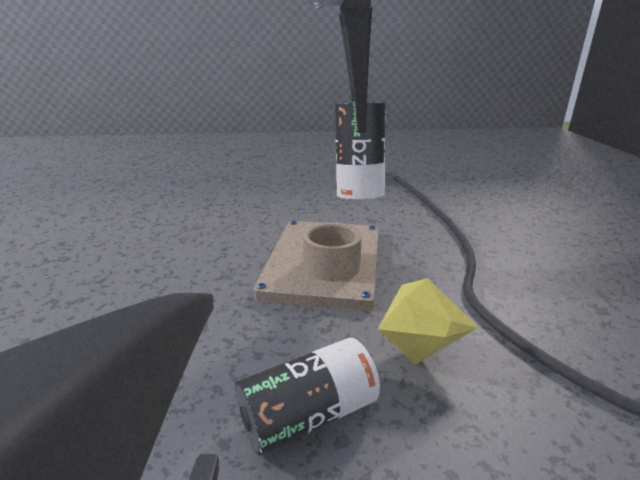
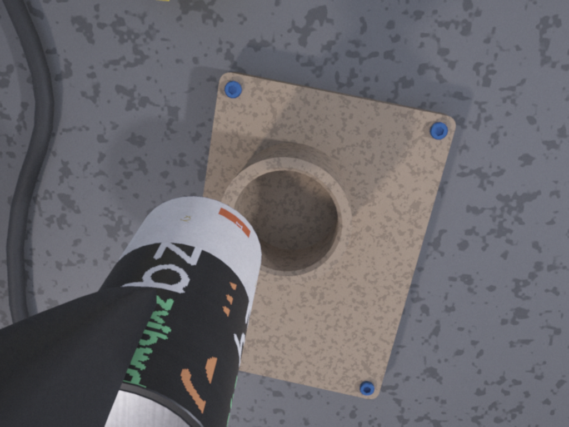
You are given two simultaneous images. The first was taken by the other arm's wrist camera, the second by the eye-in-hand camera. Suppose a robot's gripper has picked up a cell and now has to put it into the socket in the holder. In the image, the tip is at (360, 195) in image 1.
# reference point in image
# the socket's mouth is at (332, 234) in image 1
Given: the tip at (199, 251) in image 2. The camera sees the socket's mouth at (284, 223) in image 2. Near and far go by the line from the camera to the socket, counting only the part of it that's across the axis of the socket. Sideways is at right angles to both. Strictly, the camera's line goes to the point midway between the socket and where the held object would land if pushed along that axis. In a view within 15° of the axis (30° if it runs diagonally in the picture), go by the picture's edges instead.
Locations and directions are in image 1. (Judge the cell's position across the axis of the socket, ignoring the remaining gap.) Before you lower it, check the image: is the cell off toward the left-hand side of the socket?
No
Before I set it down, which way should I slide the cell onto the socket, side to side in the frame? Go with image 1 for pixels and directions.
Left
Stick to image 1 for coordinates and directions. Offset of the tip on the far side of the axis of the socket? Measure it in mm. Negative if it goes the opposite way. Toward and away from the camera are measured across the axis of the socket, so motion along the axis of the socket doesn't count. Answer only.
-0.1
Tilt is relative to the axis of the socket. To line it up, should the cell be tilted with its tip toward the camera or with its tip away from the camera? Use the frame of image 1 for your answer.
Tilt it 10.5° with its tip away from the camera.
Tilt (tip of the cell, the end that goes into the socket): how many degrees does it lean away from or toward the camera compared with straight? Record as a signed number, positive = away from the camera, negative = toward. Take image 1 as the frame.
-10.5°
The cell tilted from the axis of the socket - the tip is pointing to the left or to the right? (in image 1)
Right
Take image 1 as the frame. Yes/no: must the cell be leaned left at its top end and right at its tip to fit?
no
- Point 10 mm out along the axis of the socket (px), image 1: (332, 222)
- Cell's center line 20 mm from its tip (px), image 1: (360, 166)
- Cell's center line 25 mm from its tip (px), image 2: (175, 311)
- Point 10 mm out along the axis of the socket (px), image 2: (281, 234)
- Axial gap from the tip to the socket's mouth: 31.3 mm
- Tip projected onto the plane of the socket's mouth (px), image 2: (225, 215)
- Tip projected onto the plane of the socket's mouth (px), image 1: (358, 235)
